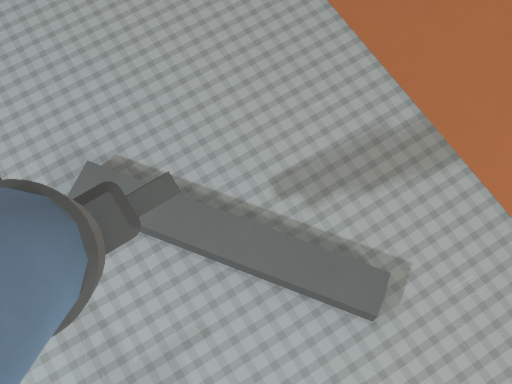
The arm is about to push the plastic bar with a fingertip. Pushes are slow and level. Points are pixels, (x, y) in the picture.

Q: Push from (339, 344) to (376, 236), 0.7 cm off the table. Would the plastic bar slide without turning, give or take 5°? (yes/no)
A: no
